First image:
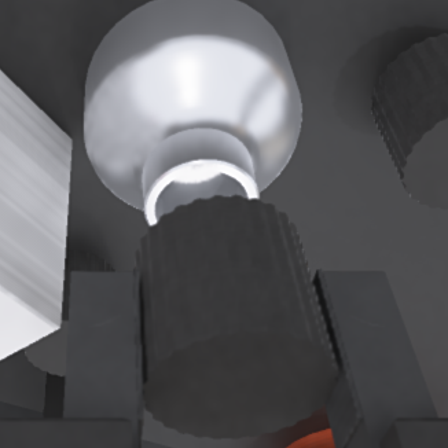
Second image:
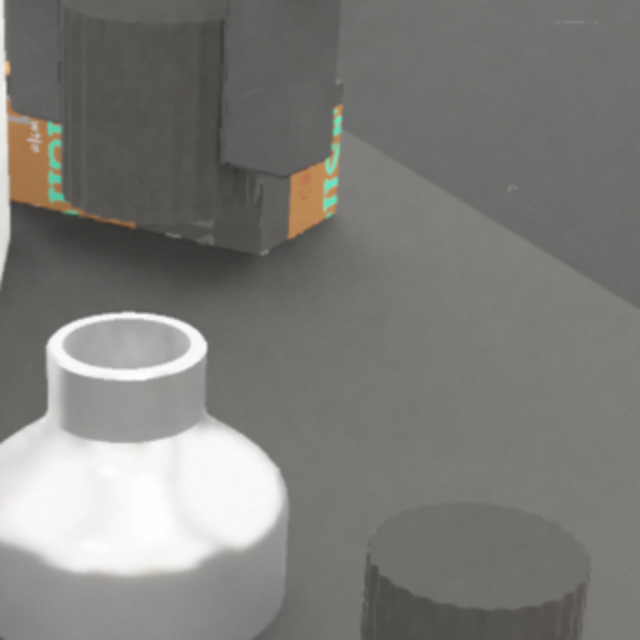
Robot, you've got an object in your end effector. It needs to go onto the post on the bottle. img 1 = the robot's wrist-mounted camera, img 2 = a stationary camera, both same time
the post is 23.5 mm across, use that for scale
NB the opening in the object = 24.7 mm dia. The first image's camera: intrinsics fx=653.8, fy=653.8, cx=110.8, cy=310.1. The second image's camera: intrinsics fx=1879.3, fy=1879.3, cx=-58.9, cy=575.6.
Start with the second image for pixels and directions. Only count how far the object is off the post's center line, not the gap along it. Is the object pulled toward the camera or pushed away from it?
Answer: pushed

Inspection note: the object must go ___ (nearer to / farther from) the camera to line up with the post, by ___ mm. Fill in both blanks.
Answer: Nearer to, 5.6 mm

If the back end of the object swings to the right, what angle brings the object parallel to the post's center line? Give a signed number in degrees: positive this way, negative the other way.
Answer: -1
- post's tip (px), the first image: (201, 208)
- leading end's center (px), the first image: (216, 258)
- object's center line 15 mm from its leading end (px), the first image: (227, 325)
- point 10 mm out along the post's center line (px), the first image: (205, 242)
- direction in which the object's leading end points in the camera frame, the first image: [-0.01, -0.76, 0.65]
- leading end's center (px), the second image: (159, 189)
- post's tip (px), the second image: (126, 343)
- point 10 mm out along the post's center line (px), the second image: (126, 279)
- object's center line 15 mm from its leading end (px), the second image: (162, 87)
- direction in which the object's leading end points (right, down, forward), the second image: [0.03, 0.86, 0.51]
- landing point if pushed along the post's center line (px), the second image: (158, 328)
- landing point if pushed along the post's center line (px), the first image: (205, 179)

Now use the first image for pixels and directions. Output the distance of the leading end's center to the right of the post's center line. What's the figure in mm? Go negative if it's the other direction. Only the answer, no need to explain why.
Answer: 1.5
